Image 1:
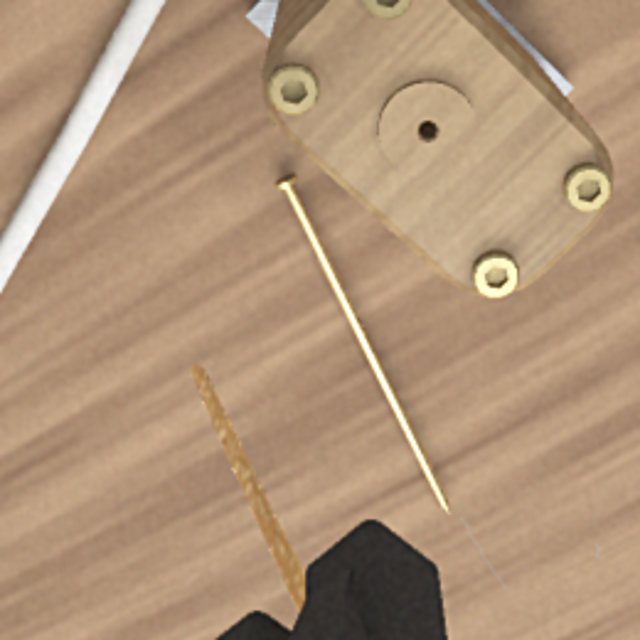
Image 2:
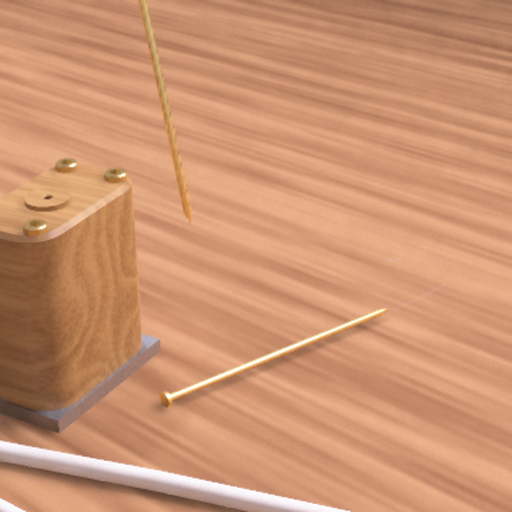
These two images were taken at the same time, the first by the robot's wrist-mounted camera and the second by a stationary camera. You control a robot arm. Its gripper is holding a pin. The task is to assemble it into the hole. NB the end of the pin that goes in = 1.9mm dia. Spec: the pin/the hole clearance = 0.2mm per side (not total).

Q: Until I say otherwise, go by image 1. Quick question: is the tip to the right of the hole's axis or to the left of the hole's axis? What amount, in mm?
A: Left, 28.2 mm
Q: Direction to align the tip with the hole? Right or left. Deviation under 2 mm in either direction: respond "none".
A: Right
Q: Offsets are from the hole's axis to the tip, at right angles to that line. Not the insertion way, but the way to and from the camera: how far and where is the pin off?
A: 32.4 mm too far from the camera
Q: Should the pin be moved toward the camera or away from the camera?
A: toward the camera
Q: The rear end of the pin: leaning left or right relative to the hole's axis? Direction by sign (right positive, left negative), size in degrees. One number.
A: +15
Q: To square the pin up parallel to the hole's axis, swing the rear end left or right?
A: Left
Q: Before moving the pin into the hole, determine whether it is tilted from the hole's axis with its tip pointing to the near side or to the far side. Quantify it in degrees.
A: Far side, 7°
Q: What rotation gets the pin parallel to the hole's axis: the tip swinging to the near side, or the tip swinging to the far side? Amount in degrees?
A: Near side, 7°
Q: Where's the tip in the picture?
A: (194, 364)
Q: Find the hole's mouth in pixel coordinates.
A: (428, 130)
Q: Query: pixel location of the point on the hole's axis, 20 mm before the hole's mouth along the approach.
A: (445, 183)
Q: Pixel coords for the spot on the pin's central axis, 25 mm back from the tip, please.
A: (231, 443)
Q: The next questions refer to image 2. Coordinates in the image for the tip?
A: (190, 222)
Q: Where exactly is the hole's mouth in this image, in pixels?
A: (47, 197)
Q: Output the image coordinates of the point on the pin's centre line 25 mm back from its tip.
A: (168, 120)
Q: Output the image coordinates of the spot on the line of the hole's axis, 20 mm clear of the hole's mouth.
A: (40, 124)
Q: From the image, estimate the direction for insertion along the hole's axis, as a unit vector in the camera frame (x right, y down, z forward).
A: [0.12, 0.87, 0.48]
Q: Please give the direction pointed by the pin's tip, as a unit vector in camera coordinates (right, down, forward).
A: [0.24, 0.94, 0.22]
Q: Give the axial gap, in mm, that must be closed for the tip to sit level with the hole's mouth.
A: 1.4 mm
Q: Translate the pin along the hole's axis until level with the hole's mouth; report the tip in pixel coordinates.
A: (190, 228)
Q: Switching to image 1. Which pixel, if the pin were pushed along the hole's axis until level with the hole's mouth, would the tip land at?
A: (195, 359)
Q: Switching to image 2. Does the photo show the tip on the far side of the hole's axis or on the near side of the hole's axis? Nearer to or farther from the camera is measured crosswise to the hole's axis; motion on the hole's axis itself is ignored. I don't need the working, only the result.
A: Near side
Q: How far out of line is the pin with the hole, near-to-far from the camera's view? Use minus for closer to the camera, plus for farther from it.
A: -25.3 mm
